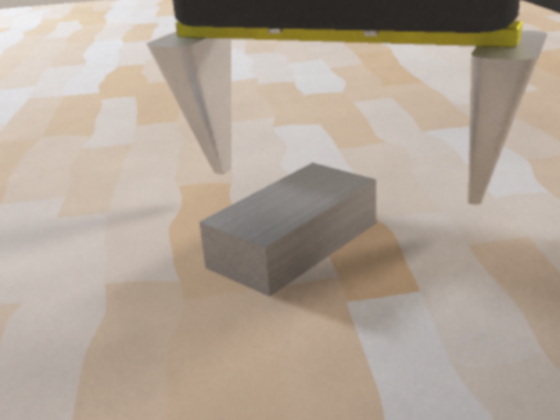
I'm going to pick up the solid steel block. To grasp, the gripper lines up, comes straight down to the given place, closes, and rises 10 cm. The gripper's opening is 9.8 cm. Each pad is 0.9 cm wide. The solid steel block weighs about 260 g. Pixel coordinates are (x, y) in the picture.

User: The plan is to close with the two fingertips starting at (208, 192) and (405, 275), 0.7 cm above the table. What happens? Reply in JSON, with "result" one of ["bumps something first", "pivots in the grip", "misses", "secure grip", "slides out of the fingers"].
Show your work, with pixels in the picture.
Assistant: Way in: clear.
The fingers overlap it by 1.1 cm from their tips.
Width at the pads: 3.0 cm
Once gripped, the pads press on it about 5° from head-on.
Weight: about 260 g
Center of mass: (293, 222), 0.1 cm horizontally from the middle of where it's gripped
The pads can hold that.
Answer: {"result": "secure grip"}
